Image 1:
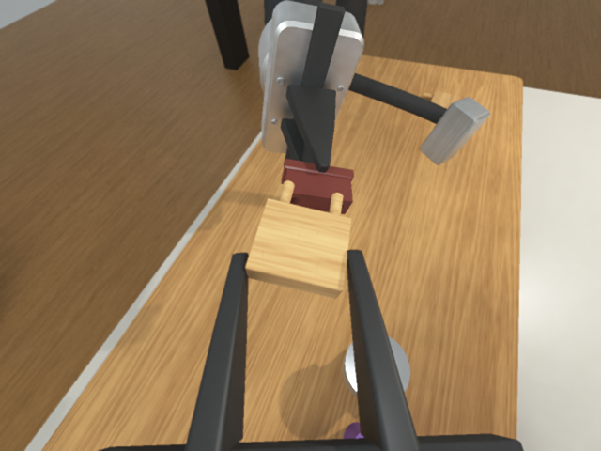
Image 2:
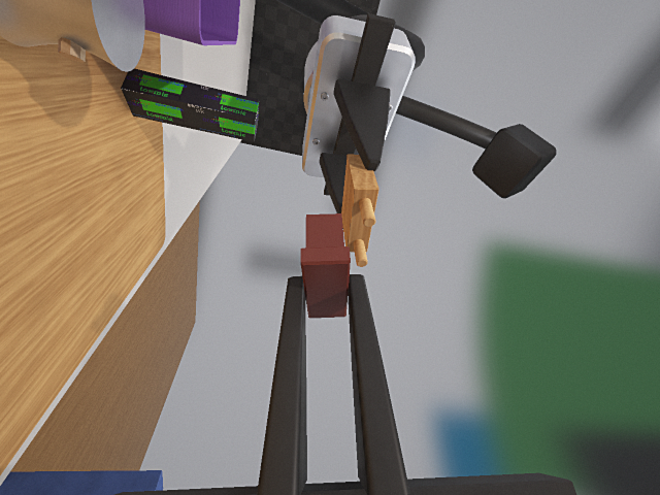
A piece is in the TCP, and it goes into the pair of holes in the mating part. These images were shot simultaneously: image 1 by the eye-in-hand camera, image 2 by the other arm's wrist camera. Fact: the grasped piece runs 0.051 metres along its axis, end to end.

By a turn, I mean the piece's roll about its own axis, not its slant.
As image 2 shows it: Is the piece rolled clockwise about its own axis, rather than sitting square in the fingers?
No
